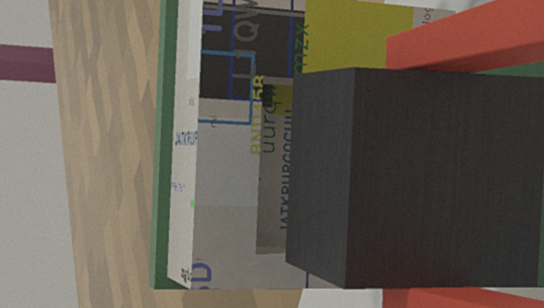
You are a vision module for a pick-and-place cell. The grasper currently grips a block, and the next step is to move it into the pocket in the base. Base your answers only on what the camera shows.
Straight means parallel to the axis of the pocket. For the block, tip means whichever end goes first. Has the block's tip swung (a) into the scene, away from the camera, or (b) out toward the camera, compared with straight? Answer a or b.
a
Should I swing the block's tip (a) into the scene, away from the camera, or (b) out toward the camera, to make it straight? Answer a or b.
b
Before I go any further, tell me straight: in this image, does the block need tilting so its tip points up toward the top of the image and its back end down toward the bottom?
No
